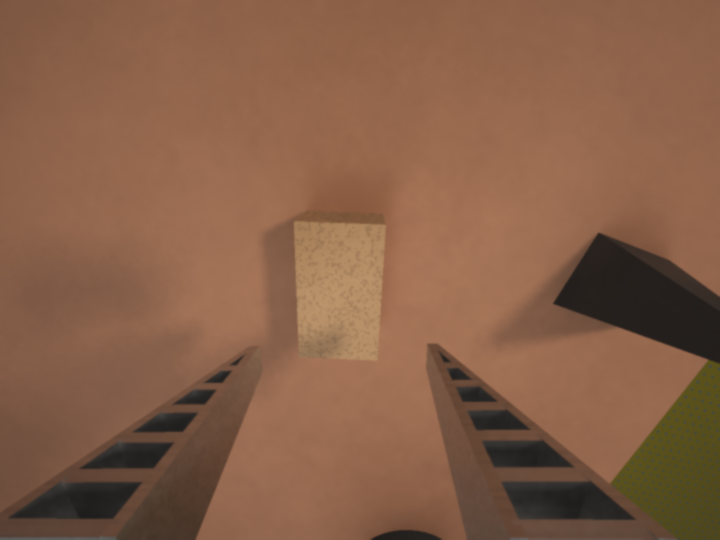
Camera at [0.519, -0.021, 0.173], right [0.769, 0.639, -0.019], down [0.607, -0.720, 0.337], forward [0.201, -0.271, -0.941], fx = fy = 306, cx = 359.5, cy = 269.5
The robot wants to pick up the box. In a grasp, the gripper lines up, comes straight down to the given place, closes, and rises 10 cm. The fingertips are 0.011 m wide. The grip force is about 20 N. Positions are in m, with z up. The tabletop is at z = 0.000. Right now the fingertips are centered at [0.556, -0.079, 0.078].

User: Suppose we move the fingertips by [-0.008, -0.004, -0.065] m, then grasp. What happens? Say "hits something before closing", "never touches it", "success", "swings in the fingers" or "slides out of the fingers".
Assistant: success
